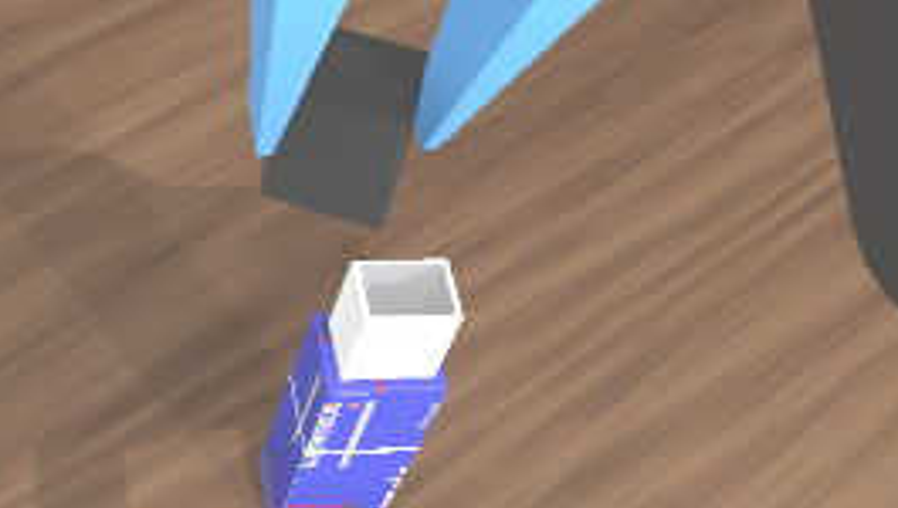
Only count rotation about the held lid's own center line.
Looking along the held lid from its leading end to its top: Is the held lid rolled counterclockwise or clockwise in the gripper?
counterclockwise
